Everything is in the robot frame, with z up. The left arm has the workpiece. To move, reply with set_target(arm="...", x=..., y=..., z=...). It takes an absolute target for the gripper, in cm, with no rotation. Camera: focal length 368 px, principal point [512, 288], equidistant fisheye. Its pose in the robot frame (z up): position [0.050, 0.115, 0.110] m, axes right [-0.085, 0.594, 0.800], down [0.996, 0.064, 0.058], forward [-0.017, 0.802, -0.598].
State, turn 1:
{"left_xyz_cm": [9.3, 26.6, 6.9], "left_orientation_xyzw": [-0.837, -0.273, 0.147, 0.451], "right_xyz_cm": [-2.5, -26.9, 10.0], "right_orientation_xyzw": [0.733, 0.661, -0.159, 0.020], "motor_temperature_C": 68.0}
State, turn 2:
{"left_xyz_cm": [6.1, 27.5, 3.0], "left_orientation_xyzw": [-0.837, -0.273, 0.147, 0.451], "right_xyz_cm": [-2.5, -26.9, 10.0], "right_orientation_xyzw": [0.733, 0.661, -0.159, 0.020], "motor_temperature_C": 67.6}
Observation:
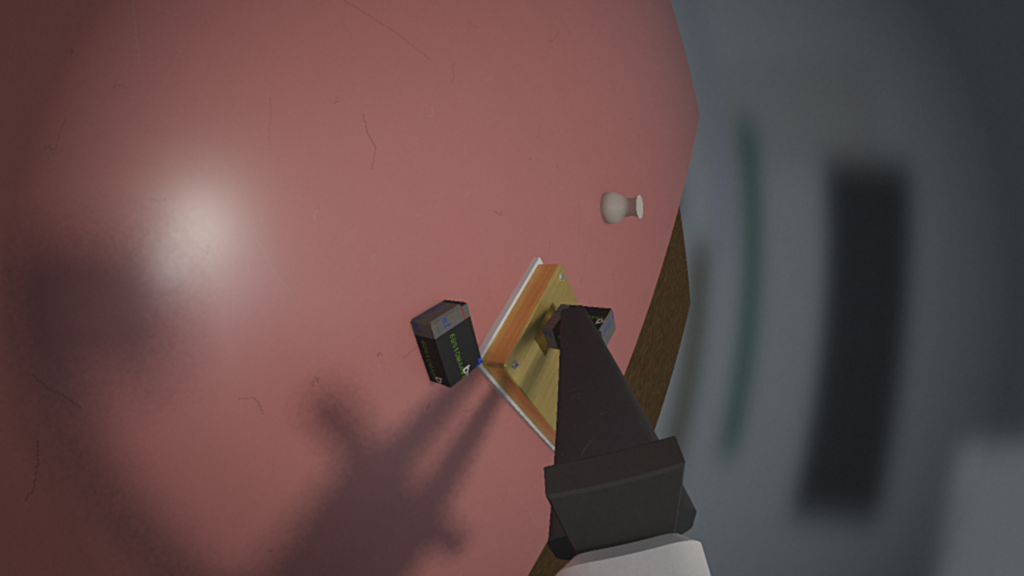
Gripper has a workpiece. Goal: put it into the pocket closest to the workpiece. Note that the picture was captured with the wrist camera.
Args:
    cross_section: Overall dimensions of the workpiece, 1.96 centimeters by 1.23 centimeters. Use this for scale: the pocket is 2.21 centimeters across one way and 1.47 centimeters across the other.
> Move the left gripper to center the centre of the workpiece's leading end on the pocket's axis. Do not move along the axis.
set_target(arm="left", x=6.3, y=27.8, z=3.0)

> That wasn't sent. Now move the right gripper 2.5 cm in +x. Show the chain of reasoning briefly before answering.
Now at [-2.5, -26.9, 10.0]
Move by [2.5, 0.0, 0.0]
x: -2.5 + 2.5 = 0.0
y: -26.9 + 0.0 = -26.9
z: 10.0 + 0.0 = 10.0
Final answer: set_target(arm="right", x=0.0, y=-26.9, z=10.0)

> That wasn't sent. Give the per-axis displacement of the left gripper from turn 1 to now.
[-3.2, 0.9, -3.9]
